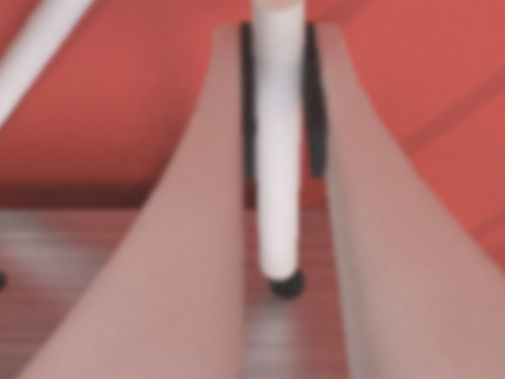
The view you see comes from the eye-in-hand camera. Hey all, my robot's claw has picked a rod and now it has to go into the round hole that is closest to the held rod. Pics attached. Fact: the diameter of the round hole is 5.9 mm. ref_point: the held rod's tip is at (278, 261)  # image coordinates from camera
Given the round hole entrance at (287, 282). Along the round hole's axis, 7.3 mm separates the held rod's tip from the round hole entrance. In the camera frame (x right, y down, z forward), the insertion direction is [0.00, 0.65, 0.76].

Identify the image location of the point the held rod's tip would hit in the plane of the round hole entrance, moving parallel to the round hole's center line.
(276, 281)

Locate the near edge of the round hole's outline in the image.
(285, 300)

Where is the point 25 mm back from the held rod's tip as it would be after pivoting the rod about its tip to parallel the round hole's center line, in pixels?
(284, 181)
